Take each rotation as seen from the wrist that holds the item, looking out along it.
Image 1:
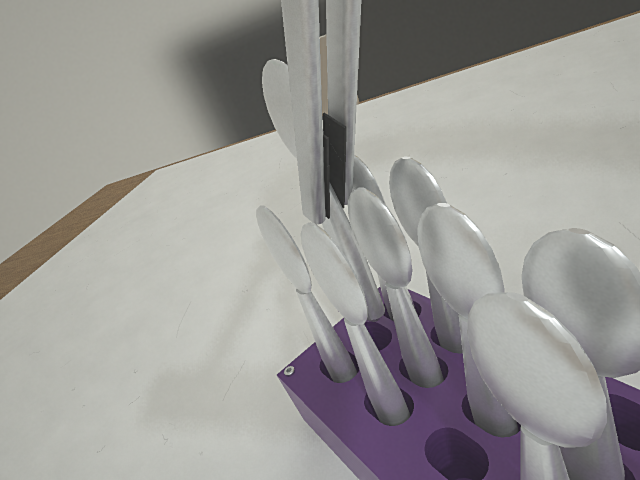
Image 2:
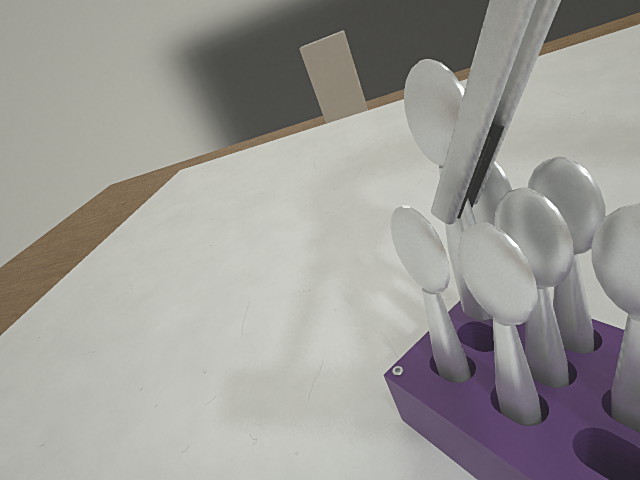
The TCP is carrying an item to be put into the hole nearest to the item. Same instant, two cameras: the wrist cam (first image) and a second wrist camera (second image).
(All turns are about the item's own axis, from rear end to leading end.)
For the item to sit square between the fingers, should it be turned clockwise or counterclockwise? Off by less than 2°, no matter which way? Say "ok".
clockwise
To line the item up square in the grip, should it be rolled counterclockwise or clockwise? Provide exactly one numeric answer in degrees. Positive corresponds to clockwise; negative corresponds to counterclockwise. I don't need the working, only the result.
6.7
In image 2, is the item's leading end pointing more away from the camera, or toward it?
away
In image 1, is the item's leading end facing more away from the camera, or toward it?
away
